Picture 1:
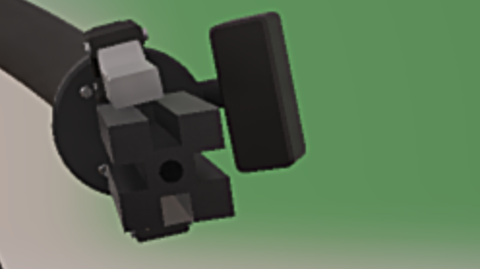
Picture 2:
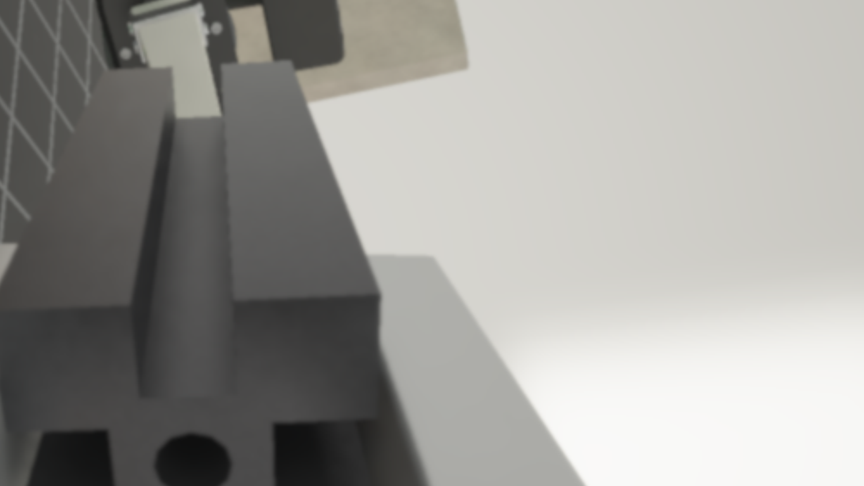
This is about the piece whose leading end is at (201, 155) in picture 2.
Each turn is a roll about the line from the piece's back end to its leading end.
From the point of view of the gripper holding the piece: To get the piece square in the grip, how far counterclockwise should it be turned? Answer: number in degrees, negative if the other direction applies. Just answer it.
-5
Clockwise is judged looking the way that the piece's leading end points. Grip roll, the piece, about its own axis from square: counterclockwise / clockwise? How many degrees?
5° counterclockwise
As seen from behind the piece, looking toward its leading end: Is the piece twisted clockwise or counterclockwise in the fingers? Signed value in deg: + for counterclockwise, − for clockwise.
5
